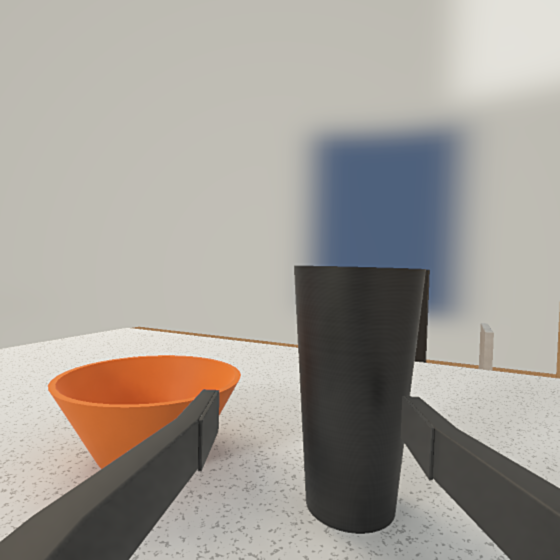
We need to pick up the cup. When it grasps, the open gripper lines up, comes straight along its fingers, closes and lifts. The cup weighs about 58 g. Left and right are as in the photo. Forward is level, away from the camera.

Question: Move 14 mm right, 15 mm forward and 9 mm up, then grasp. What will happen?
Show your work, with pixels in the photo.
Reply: Open fingertips: [257, 376] and [422, 382]
Their height above the table: 65 mm
Way in: clear.
The fingers overlap it by 7 mm from their tips.
They only catch its edge, so the first finger pushes it aside.
Answer: A finger catches its edge, and pushes it aside.
